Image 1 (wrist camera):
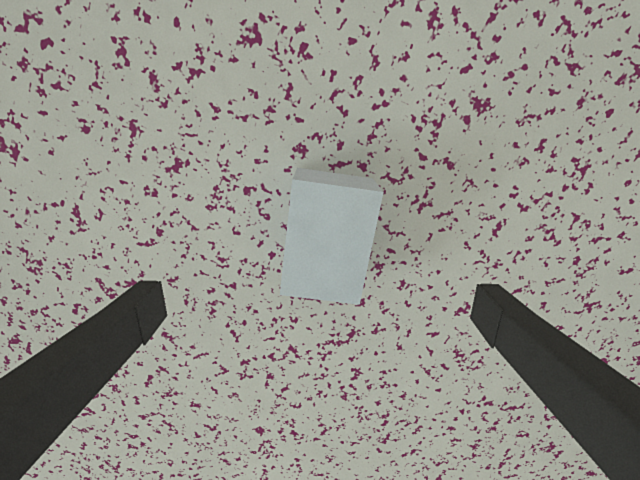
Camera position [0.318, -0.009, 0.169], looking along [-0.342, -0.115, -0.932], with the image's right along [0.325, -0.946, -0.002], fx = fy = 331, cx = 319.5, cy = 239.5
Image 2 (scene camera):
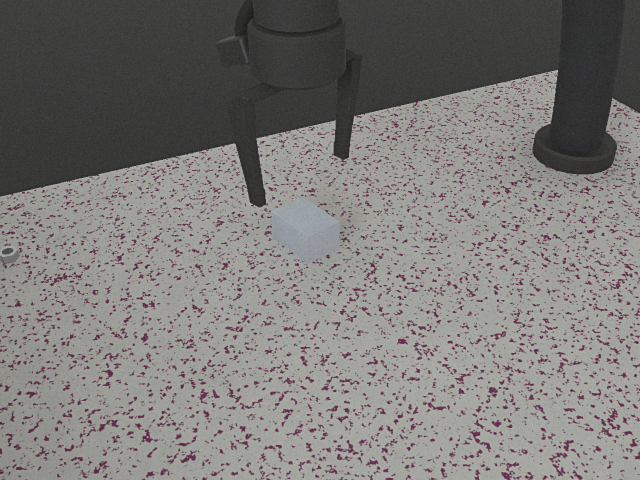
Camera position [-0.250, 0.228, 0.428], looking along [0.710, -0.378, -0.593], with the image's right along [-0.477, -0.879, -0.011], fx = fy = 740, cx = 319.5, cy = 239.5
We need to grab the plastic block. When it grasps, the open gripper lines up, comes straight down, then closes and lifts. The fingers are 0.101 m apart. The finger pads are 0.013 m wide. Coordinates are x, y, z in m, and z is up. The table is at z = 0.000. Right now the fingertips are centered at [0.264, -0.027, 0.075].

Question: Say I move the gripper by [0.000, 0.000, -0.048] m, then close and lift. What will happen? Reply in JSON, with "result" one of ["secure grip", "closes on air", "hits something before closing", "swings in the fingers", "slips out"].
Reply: {"result": "secure grip"}

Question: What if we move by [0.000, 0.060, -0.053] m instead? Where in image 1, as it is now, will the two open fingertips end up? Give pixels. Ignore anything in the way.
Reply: [83, 200] and [305, 202]

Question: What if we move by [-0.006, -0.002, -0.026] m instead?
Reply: [195, 277] and [443, 280]
